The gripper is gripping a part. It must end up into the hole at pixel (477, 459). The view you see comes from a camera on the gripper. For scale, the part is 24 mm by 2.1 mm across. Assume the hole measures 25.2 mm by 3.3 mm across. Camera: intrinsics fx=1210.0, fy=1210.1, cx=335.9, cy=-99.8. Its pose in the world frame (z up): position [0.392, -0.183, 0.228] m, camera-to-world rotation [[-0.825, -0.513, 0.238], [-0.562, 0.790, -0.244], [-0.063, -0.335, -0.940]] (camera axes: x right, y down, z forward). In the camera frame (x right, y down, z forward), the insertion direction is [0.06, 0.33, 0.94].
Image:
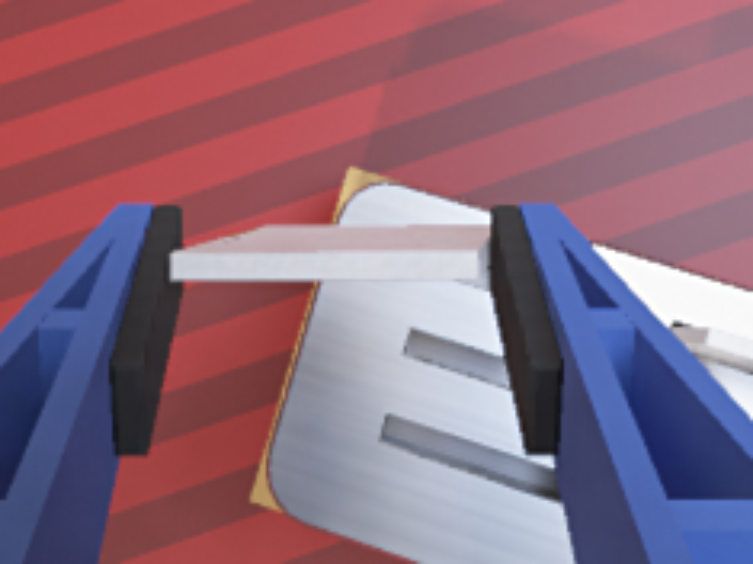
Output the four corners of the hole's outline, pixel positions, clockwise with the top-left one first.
[388, 415], [575, 478], [569, 505], [381, 441]
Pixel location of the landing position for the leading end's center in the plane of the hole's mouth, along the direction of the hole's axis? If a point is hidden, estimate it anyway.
[390, 260]
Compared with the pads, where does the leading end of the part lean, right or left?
right
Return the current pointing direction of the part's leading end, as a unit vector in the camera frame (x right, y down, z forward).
[0.18, 0.19, 0.96]
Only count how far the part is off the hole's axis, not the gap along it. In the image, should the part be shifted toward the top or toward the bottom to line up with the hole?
Toward the bottom
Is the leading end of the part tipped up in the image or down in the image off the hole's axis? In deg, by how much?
up, 8°
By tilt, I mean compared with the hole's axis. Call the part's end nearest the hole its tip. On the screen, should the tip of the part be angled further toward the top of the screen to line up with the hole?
No
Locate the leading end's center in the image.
[381, 235]
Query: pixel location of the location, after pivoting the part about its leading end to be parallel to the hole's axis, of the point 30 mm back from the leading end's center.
[370, 207]
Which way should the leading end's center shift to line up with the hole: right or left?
right
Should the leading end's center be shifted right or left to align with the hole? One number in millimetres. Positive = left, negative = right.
-10.9
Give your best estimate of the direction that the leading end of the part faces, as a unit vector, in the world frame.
[-0.02, -0.18, -0.98]
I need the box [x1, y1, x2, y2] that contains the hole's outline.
[381, 415, 575, 505]
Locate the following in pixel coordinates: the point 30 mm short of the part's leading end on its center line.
[324, 264]
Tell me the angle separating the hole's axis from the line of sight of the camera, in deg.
6°
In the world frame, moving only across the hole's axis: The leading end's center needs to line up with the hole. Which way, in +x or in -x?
-x
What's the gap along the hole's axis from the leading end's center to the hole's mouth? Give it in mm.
Hard to tell from nearly end-on: roughly 31 to 49 mm. A side view would help.
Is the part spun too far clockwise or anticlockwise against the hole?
anticlockwise
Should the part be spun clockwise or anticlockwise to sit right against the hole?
clockwise
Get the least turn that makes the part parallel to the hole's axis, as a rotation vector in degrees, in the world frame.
[11, -1, 0]
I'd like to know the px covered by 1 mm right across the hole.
7.7
